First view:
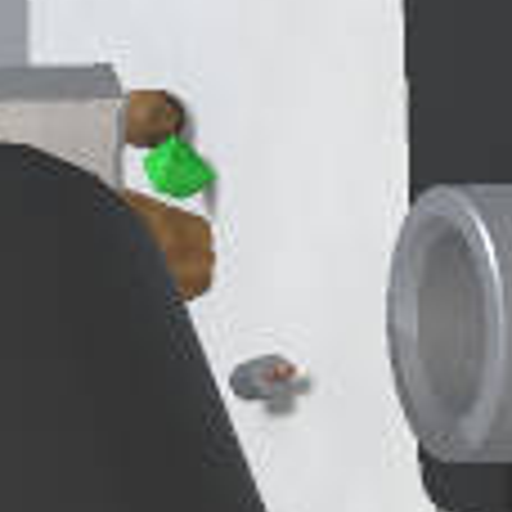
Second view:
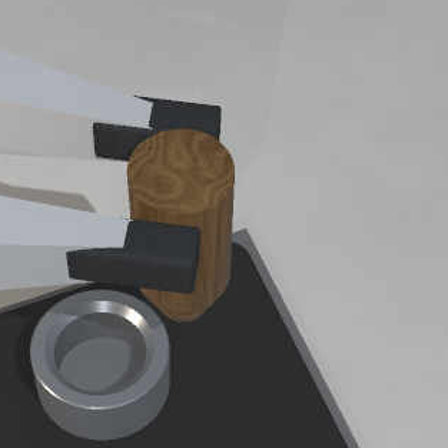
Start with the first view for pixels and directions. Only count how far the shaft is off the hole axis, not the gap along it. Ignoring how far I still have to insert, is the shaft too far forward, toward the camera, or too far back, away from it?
It's too far back.

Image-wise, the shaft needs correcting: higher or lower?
Lower

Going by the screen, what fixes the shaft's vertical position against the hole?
Bring it lower

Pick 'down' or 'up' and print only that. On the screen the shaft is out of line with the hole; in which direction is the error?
up
